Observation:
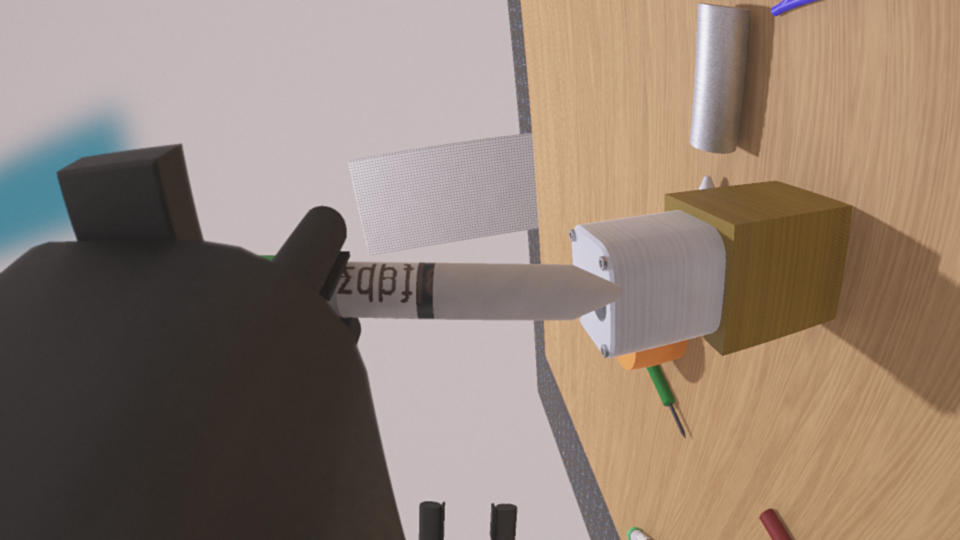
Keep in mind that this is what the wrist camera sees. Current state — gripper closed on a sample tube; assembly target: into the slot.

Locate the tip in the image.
(619, 292)

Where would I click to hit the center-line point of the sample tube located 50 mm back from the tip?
(443, 291)

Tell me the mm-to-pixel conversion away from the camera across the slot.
0.8

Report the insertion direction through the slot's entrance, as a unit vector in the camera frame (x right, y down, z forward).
[0.98, -0.16, 0.09]

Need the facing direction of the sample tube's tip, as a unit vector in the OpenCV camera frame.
[1.00, 0.01, 0.03]

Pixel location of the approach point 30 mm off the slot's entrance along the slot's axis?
(521, 314)

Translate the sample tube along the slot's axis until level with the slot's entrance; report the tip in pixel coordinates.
(642, 288)

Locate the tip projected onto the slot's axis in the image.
(580, 303)

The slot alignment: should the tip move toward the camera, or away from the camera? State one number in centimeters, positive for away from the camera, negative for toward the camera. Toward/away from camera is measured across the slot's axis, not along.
4.37

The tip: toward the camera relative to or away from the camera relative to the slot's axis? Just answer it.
toward

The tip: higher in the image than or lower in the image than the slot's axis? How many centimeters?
higher, 0.10 cm

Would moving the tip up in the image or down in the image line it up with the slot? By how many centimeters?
down, 0.10 cm

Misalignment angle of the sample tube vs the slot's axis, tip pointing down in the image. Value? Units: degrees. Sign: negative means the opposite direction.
10
